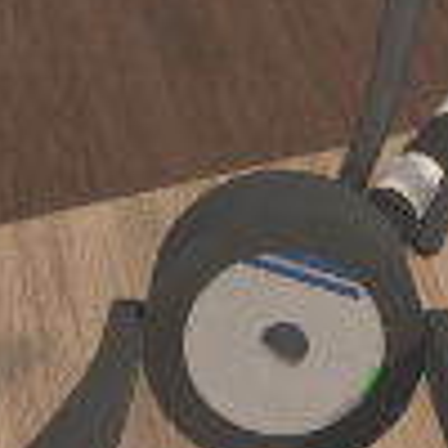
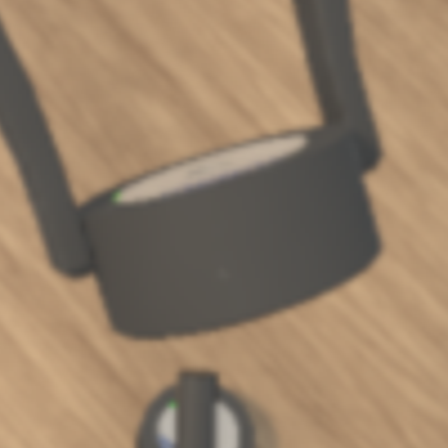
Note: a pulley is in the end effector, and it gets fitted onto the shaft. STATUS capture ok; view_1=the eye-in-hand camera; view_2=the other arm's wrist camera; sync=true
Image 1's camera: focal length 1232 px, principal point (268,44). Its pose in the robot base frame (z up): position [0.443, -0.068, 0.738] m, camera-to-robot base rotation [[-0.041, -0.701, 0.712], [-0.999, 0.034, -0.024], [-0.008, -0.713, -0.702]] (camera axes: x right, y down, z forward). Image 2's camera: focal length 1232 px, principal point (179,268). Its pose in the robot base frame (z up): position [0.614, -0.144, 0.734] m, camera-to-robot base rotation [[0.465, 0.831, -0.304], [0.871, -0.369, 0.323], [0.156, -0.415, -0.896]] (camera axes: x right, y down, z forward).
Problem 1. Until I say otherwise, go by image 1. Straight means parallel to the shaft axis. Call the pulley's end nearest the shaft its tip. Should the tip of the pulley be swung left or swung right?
It should be swung right.
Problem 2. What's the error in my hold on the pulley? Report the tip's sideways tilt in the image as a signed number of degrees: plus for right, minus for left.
-20.0°
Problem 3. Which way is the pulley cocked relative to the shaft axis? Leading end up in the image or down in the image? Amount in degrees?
Up, 2.0°
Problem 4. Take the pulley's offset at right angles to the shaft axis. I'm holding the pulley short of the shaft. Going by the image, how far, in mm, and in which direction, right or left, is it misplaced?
7 mm, left
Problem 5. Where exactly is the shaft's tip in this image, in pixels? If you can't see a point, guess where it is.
(345,270)
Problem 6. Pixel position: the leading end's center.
(281,291)
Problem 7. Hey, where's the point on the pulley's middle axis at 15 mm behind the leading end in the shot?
(283,331)
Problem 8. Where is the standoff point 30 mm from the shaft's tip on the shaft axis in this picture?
(291,339)
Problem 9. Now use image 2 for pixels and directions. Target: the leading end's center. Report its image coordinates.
(246,287)
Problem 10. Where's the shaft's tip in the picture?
(198,373)
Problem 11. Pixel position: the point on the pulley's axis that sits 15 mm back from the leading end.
(218,196)
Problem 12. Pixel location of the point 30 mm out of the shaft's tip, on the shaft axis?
(206,180)
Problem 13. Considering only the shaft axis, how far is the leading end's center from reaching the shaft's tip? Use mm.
13 mm
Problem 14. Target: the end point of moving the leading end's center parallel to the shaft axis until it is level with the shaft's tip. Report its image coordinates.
(242,372)
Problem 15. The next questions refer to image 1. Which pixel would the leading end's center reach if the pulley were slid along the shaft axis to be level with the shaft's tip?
(306,263)
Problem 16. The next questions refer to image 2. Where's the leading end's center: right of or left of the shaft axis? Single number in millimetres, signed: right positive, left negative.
7
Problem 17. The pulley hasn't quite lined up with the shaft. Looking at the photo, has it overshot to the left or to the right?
It has overshot to the right.
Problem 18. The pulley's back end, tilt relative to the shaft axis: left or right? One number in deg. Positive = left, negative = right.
19.2
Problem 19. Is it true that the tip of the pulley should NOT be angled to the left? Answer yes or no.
no
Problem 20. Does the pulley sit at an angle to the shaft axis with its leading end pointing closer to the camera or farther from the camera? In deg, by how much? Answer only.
Farther, 6.3°
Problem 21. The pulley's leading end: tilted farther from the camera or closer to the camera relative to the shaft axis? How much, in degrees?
Farther, 6.3°
